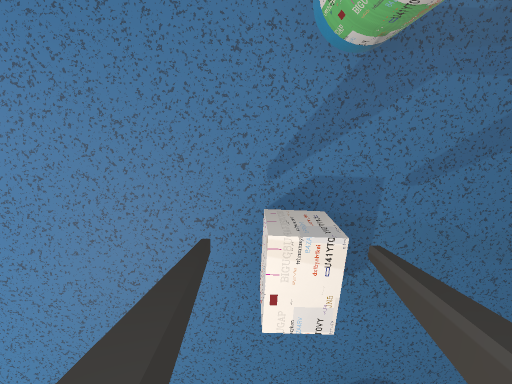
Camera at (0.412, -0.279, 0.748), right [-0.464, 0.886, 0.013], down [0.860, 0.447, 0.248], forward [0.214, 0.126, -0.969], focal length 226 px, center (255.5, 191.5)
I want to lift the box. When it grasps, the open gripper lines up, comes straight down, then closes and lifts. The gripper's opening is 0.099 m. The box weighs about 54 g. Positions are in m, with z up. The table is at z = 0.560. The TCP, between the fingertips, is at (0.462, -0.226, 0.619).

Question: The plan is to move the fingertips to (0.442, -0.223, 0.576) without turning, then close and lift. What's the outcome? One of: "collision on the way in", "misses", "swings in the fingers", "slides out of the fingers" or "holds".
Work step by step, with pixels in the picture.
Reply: Open fingertips: (235, 200) and (359, 205)
Their height above the table: 0.016 m
Way in: clear.
Between the pads: nothing. They close 0.007 m to the side of it.
Answer: misses
